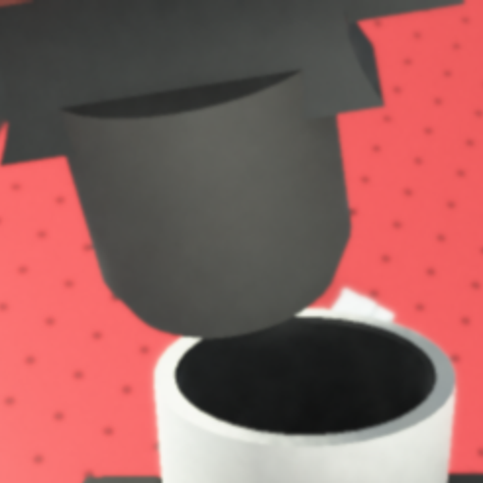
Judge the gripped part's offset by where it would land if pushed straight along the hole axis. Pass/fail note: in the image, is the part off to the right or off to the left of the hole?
Off to the left
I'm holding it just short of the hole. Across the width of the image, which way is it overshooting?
To the left.
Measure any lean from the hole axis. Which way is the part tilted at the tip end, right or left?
Right
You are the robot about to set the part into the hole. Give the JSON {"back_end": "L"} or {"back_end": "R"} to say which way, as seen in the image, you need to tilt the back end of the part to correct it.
{"back_end": "R"}
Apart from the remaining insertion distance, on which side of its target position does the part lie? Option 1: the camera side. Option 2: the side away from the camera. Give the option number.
2
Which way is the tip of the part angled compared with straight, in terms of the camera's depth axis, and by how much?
Away from the camera, 6.6°
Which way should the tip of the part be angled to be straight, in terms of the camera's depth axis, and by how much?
Toward the camera, 6.6°
